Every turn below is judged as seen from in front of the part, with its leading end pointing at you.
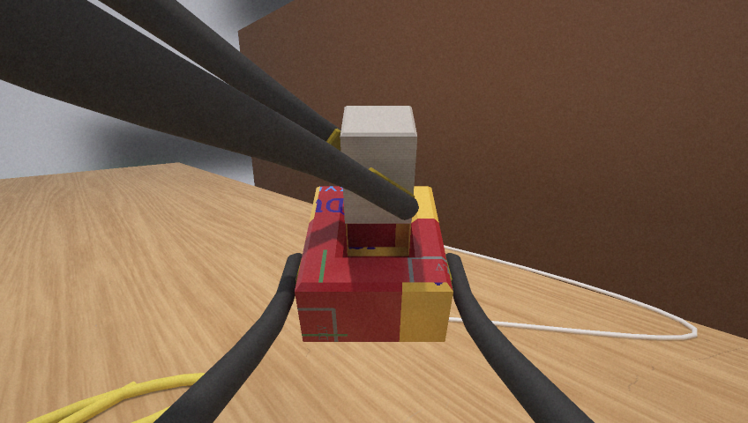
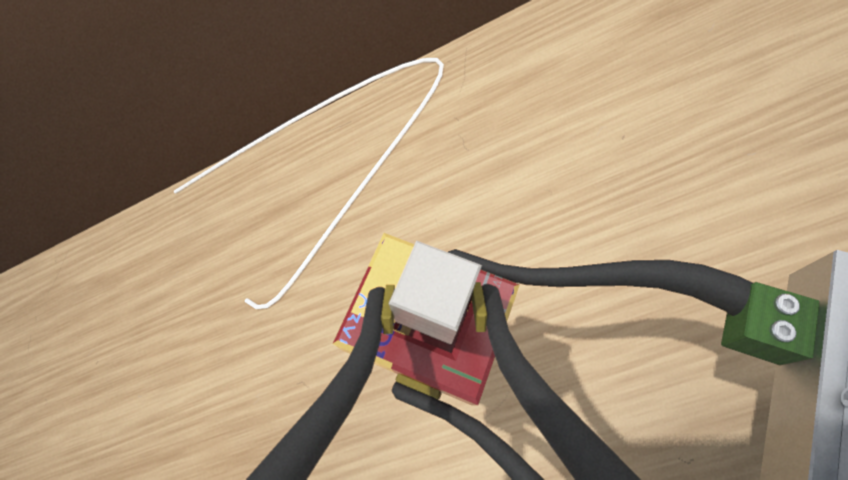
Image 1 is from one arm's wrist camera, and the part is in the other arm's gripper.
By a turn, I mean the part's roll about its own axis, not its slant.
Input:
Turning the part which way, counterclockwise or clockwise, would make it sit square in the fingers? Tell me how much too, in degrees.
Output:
clockwise, 23°

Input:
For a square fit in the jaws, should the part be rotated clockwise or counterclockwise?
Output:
clockwise
